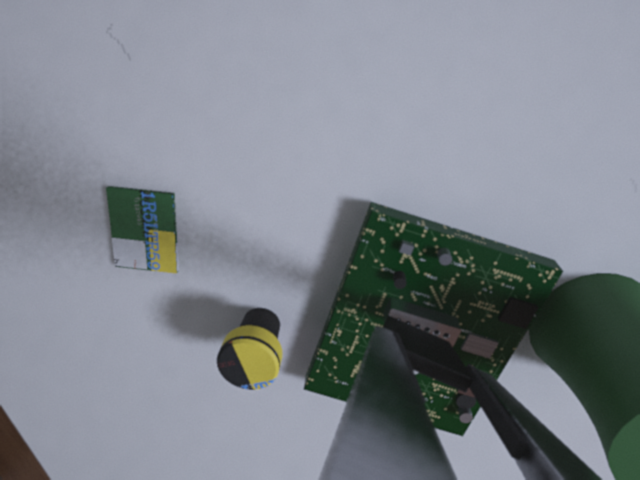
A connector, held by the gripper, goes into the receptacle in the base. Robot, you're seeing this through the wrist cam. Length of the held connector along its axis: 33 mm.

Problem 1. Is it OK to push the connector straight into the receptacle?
Not yet. Tilt the connector's rear end 7° to the left and 13° further from the camera, pivoting on its tip. Roll it 7° anticlockwise, as seen from its rear end. Move the connector 3 mm to the right and 2 mm further from the camera. Then push it straight in.
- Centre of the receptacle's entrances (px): (422, 328)
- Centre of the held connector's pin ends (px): (412, 326)
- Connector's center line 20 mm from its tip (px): (424, 350)
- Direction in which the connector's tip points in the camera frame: [0.01, -0.18, 0.98]
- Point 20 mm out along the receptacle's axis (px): (429, 366)
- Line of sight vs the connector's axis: 23°
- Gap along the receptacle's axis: 2 mm
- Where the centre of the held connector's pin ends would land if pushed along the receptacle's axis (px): (411, 323)
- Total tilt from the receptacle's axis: 15°
